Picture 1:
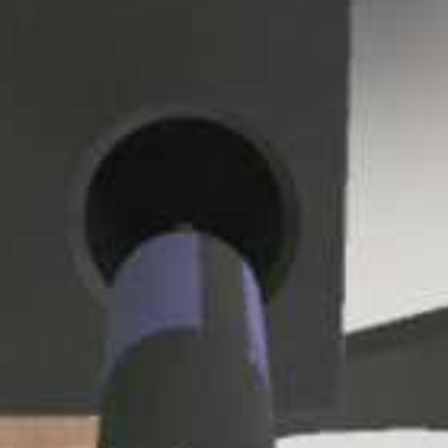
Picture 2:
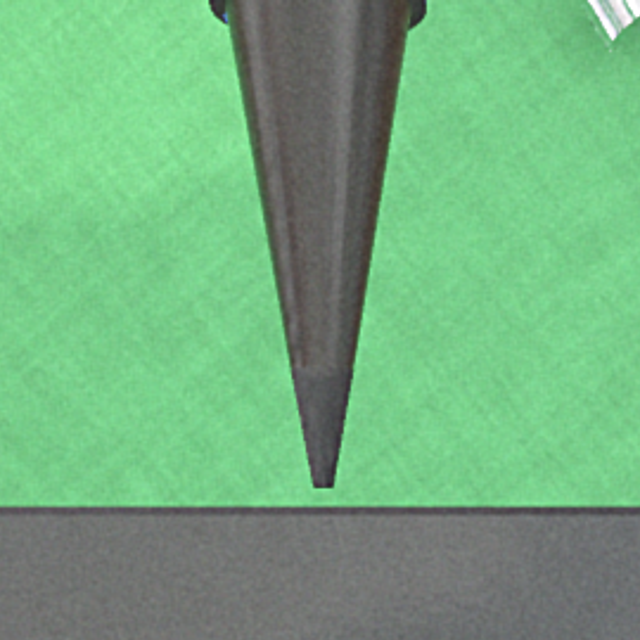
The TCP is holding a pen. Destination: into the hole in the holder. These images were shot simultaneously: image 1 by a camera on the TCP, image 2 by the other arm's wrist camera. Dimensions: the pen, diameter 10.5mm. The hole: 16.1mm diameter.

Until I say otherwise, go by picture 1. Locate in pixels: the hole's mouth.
[184, 224]
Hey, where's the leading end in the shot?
[184, 230]
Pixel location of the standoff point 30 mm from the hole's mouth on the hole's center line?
[185, 330]
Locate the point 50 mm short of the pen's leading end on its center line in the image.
[186, 433]
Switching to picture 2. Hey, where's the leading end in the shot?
[323, 487]
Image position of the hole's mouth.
[323, 524]
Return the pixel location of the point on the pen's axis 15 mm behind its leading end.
[320, 173]
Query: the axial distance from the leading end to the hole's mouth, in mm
2 mm
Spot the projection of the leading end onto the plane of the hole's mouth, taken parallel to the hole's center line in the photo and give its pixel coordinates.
[323, 524]
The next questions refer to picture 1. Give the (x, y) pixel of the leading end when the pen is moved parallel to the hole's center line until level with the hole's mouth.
[184, 224]
